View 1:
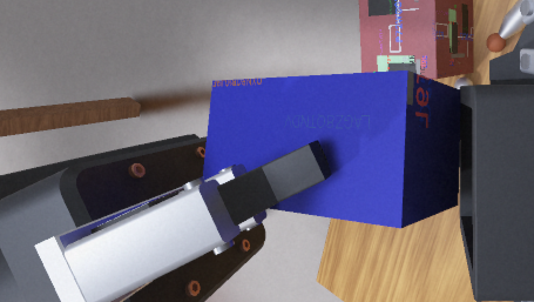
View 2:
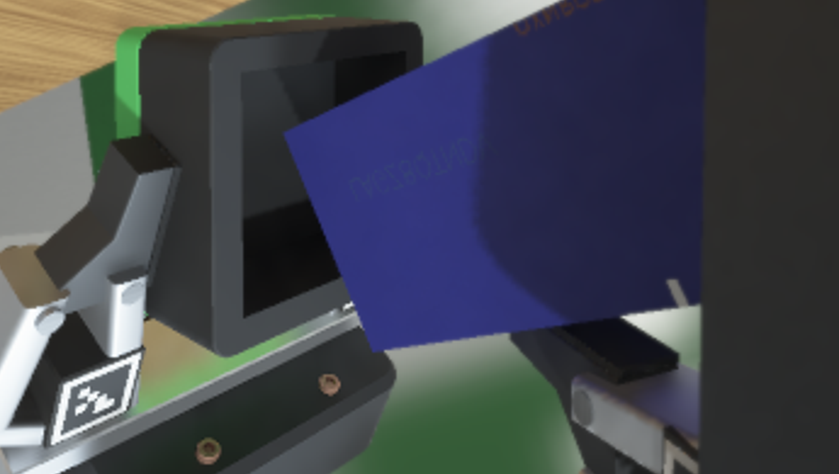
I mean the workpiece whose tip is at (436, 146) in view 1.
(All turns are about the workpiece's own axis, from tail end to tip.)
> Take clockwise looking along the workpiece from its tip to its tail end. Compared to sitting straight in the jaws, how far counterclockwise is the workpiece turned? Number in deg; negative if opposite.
-8.4
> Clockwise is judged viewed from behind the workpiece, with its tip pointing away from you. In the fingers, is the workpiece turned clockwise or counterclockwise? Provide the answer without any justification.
counterclockwise
